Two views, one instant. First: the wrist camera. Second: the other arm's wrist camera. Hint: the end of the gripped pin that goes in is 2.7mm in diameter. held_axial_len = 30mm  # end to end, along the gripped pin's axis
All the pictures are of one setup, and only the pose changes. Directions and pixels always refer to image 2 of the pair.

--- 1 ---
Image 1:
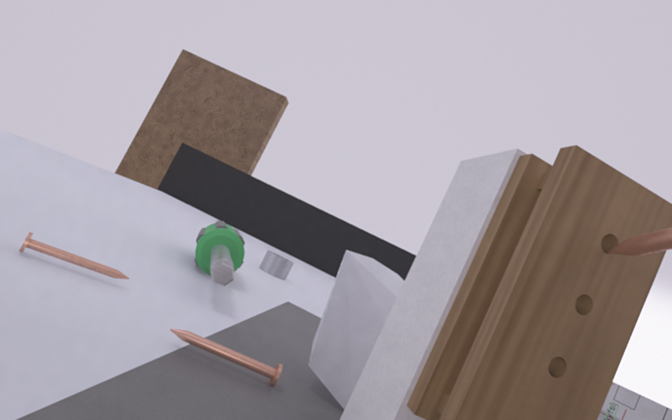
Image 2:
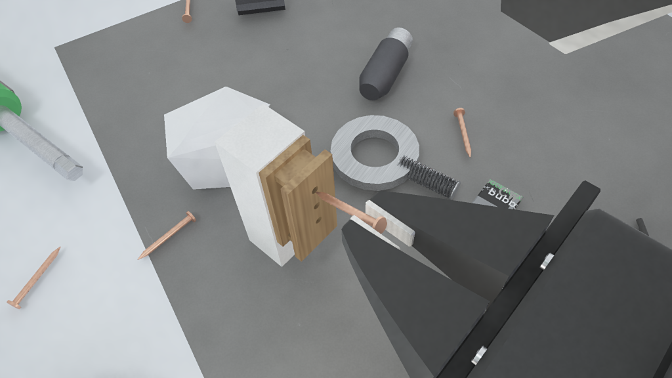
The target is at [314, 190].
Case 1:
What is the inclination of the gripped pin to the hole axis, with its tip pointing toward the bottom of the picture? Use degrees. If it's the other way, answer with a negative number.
6
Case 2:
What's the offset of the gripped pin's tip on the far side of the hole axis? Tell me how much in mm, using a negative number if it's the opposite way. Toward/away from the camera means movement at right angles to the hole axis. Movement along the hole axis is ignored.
1.2
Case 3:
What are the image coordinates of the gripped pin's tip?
[316, 192]
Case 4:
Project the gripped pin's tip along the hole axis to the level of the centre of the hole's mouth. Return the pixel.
[315, 191]

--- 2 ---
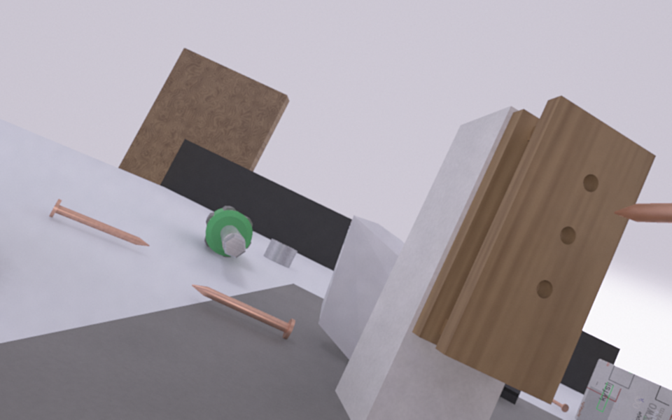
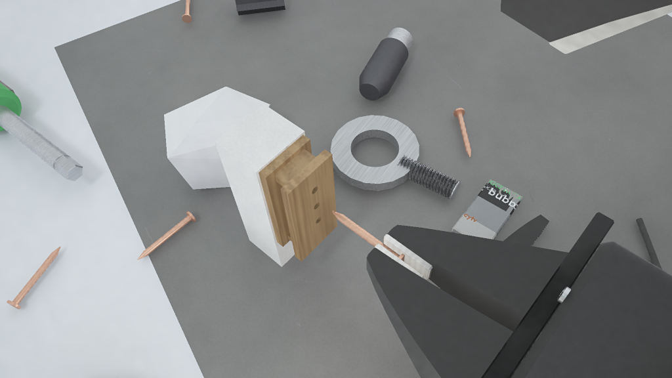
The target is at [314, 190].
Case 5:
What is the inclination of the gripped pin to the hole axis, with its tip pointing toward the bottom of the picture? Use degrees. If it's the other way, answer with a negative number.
0
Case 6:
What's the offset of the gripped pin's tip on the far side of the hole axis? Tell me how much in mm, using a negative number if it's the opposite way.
5.0
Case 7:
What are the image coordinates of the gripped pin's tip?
[332, 211]
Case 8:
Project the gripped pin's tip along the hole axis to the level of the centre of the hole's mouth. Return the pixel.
[315, 199]
